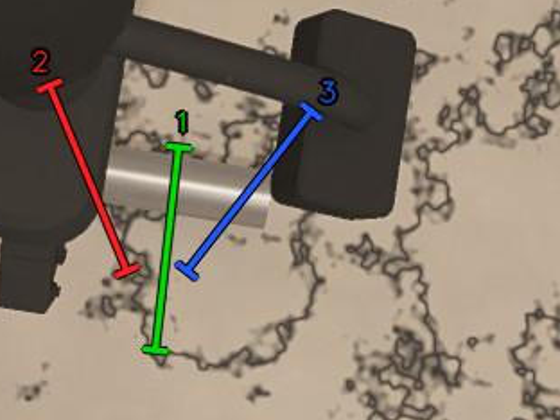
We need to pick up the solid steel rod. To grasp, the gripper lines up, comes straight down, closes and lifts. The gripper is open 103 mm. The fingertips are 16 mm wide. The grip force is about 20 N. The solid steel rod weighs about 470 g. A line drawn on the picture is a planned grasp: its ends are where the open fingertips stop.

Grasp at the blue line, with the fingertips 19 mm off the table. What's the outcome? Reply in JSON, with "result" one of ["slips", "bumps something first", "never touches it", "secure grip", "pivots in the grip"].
{"result": "slips"}
